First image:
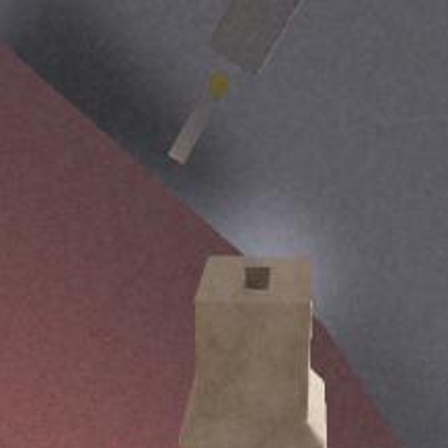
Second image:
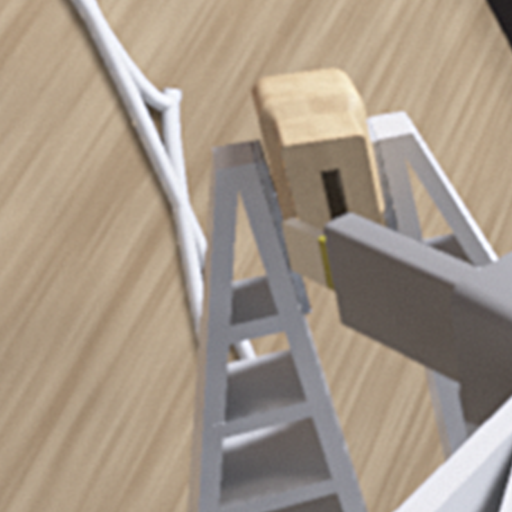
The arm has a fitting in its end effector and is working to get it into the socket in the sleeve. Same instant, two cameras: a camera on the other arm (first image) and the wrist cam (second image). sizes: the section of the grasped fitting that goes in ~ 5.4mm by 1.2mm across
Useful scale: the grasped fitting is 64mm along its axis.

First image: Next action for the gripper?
Tilt the fitting's tail end 31 deg left and 10 deg away from the camera, pivoting on its leading end. Shift the fitting 5.6 mm right. Then push it straight in.
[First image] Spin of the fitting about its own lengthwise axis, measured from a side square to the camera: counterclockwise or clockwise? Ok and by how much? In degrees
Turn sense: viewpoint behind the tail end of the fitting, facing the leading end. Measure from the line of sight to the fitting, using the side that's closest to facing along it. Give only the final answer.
1 deg counterclockwise
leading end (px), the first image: [180, 149]
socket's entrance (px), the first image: [256, 277]
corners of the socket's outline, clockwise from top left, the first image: [245, 266], [270, 267], [268, 289], [241, 289]
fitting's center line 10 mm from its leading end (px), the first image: [253, 21]
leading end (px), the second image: [291, 243]
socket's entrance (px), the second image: [335, 197]
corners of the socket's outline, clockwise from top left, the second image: [319, 171], [339, 168], [351, 223], [332, 226]
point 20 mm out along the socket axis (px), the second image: [363, 269]
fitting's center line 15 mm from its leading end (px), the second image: [397, 294]
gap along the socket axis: 9.5 mm
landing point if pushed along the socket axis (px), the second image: [282, 210]
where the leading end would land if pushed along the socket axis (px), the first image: [184, 278]
